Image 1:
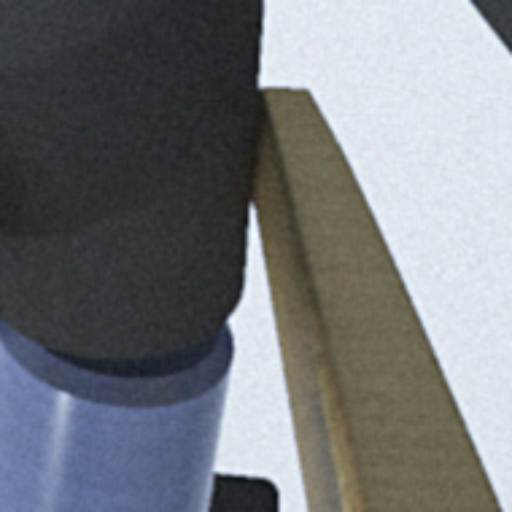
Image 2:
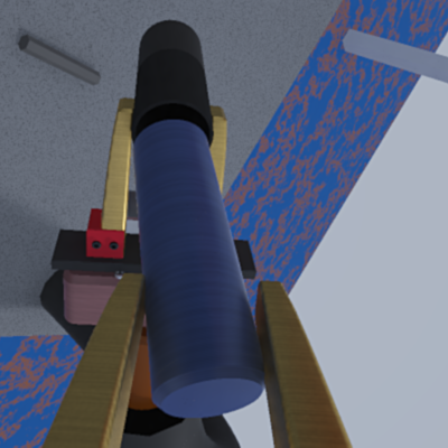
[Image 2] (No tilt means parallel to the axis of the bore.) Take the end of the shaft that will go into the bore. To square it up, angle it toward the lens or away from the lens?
Away from the lens
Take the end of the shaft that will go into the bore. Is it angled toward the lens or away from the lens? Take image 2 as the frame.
Toward the lens
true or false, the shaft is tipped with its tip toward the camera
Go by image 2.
true
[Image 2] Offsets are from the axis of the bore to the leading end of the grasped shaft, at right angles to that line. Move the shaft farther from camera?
No
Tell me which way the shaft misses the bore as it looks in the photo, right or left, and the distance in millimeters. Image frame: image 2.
Left, 1 millimeter
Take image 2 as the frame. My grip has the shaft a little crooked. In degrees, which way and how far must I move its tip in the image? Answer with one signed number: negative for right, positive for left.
-5°
